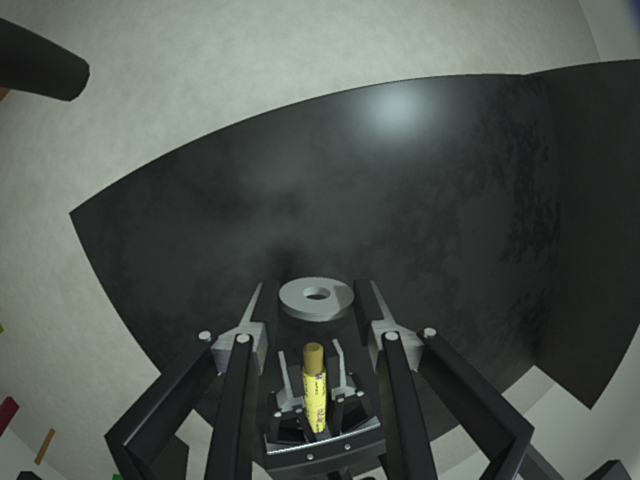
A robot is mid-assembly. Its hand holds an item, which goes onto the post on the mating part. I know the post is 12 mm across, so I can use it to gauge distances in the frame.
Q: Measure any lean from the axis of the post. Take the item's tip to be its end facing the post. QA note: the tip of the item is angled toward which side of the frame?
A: Left
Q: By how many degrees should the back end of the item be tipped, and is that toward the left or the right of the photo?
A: 3°, toward the left.
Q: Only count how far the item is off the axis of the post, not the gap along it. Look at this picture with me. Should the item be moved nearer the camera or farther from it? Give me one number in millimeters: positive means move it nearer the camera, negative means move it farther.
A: -1.3 mm
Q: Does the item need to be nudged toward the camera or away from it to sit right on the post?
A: Away from it
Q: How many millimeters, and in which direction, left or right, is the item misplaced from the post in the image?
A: 2.6 mm, right
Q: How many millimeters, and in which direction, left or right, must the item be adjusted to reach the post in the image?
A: 2.6 mm, left
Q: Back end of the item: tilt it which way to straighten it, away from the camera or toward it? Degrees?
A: Toward the camera, 4°
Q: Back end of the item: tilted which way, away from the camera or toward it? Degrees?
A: Away from the camera, 4°
